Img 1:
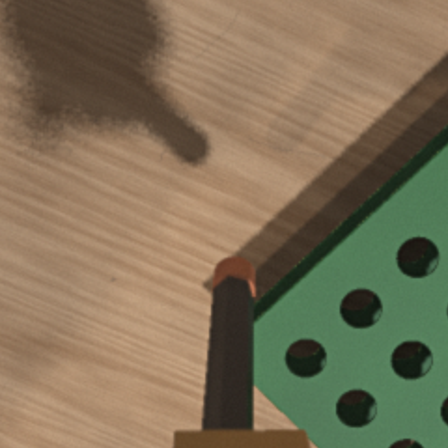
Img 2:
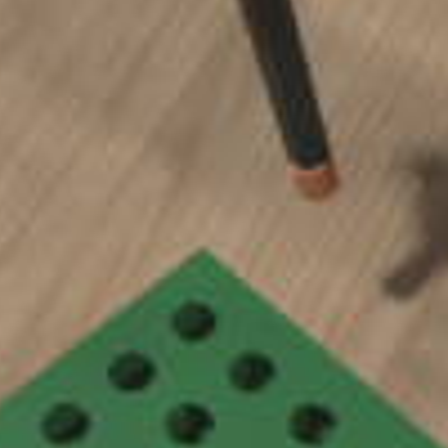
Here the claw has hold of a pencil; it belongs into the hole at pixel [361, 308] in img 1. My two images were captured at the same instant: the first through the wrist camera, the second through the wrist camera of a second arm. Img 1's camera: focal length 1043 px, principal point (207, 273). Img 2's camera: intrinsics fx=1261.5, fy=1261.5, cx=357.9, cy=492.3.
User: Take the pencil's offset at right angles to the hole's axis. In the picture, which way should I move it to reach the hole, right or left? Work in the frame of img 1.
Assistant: right

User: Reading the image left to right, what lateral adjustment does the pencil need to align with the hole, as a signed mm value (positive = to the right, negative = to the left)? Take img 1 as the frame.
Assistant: +32.4 mm

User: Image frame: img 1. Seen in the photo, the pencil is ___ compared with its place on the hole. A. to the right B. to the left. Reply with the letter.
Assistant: B

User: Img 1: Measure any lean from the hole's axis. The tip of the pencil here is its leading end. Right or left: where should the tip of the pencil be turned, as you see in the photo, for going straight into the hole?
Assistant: left

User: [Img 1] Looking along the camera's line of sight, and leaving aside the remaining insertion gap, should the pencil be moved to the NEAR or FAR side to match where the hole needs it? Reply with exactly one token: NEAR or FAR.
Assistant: FAR

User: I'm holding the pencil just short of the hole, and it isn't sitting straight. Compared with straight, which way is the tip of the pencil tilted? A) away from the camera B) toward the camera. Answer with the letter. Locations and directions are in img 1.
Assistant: B

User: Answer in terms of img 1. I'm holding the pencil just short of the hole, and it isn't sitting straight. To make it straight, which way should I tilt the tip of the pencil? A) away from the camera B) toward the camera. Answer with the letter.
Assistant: A

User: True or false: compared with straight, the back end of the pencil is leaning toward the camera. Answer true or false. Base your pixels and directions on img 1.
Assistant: false
